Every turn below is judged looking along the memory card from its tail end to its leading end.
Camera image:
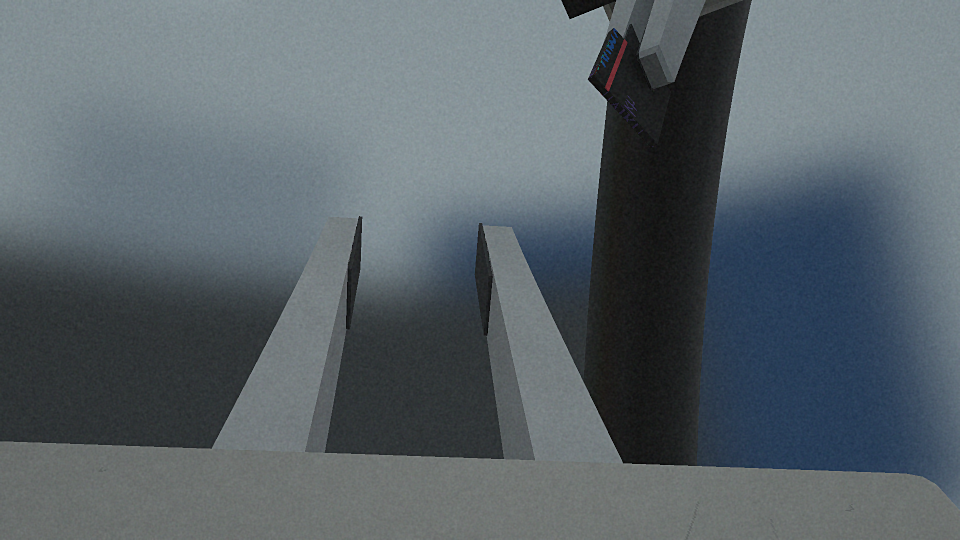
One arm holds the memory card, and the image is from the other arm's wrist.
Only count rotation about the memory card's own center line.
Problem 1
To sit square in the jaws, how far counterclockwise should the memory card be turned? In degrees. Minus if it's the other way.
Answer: 19

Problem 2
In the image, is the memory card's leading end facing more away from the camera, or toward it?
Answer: Toward

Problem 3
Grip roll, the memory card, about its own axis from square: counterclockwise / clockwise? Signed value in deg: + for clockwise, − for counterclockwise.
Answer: 19
